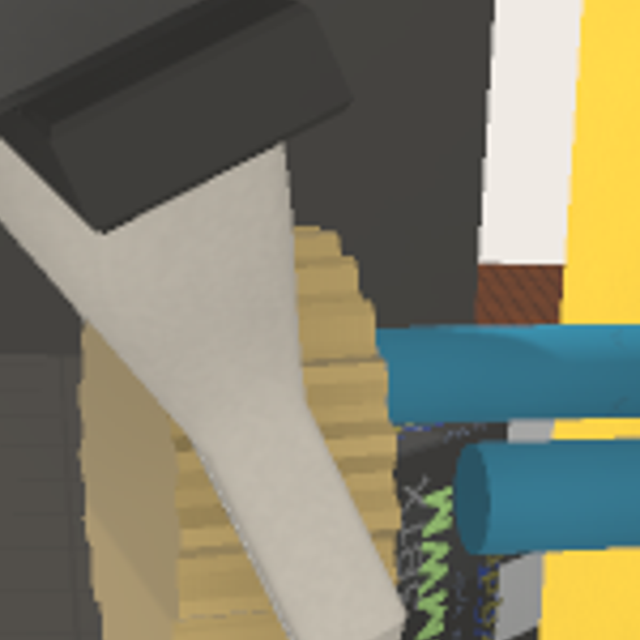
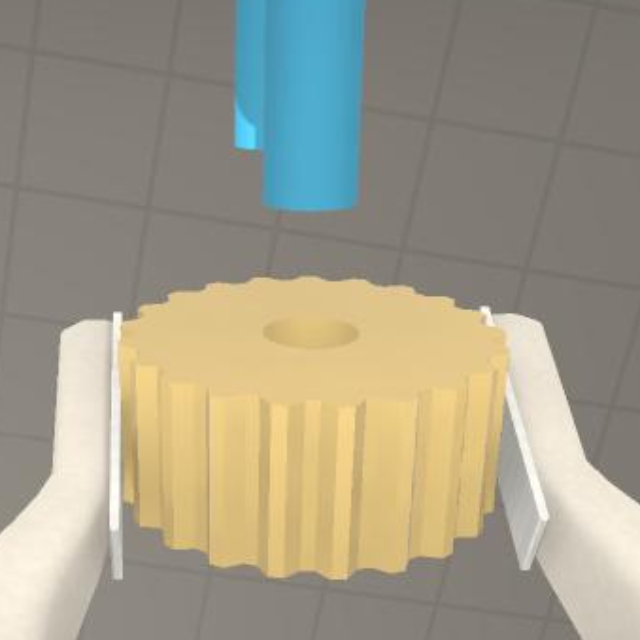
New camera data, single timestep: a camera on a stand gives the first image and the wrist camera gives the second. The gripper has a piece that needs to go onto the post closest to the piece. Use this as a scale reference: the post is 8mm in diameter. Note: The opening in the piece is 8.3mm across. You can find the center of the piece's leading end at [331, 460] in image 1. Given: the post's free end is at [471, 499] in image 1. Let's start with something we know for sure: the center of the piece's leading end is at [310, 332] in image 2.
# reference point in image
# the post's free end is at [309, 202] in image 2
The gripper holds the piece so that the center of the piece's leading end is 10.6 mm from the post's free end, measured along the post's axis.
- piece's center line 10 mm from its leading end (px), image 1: [192, 473]
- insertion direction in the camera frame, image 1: [0.93, 0.01, 0.38]
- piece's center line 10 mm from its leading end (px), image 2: [307, 438]
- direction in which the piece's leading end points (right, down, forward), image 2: [-0.01, -0.92, -0.39]
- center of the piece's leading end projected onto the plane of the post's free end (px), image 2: [314, 209]
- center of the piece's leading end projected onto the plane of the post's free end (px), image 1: [474, 456]

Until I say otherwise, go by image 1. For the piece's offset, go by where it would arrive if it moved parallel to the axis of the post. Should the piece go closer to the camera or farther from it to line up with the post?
Farther

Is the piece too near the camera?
Yes

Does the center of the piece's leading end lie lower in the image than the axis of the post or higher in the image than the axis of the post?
higher

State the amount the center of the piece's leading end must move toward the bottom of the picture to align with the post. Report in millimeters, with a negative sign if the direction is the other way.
3

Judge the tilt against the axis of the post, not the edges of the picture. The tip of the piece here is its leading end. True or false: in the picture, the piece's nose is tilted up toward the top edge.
True

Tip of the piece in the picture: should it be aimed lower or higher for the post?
lower
